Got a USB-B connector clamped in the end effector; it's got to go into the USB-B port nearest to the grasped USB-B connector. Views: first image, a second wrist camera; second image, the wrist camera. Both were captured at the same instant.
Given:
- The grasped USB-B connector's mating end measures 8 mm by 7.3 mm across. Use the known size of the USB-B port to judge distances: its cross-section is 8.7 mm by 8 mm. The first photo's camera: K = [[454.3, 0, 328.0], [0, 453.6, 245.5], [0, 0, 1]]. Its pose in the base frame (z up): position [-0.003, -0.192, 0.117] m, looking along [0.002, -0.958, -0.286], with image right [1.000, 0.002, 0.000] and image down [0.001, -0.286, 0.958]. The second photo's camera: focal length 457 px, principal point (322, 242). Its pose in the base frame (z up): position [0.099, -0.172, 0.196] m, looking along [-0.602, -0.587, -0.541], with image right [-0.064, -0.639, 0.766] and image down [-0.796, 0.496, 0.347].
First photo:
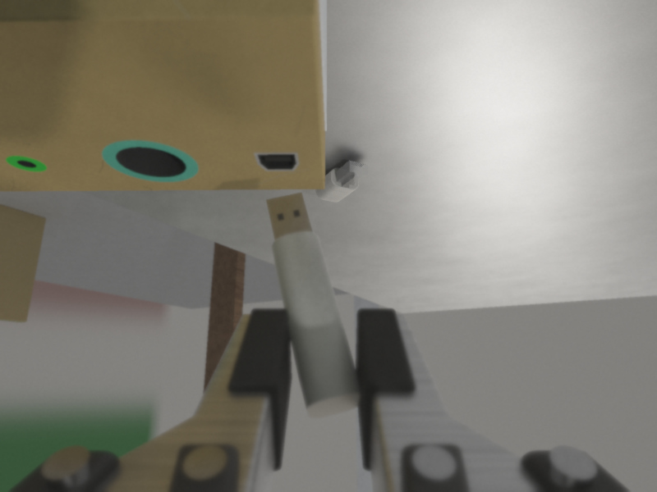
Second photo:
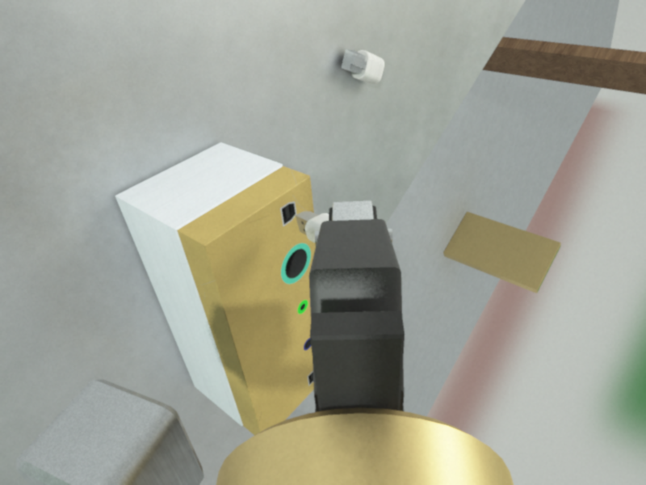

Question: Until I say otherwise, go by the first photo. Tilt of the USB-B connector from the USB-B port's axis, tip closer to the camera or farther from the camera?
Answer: Farther
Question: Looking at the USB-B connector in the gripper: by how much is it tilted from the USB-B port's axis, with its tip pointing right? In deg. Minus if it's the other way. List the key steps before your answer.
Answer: Tip at (285, 205)
30 mm back along its center line: (314, 324)
If it were straight, that would be at (281, 339)
The difference has a component of 30.5 px right
At about 4.99 px/mm, that's 30.5 / 4.99 = 6.1 mm
Its tail end leans asin(6.1 / 30) = 12° that way, so its tip points left
=> -12
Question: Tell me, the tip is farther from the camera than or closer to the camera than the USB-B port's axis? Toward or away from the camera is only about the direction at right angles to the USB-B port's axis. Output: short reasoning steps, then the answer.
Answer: The first photo: tip at (285, 205), USB-B port at (278, 162)
The second photo: tip at (304, 220), USB-B port at (288, 212)
Let g be the gap along the axis, d the offset away from the first photo's camera, and s the offset to the right in the first photo
s ≈ 2.1 mm
In the first photo it looks 9.6 mm out along the axis: 0.89 g + 0.45 d = 9.6
In the second photo it looks 0.3 mm across the axis (down is positive): -0.61 d - 0.79 s = 0.3
Solving: g = 12.4 mm, d = -3.2 mm
=> Closer
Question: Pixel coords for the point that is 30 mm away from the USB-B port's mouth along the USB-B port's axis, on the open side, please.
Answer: (273, 283)
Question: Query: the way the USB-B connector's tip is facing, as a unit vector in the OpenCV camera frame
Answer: [-0.24, -0.81, 0.53]
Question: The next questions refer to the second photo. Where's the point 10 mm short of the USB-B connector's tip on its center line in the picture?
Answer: (315, 225)
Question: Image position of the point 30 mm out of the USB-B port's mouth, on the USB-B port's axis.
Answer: (340, 234)
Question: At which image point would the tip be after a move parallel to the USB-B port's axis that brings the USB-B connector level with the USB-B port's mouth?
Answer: (283, 211)
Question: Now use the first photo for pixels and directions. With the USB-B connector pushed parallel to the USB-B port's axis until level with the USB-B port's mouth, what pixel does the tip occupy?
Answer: (287, 156)
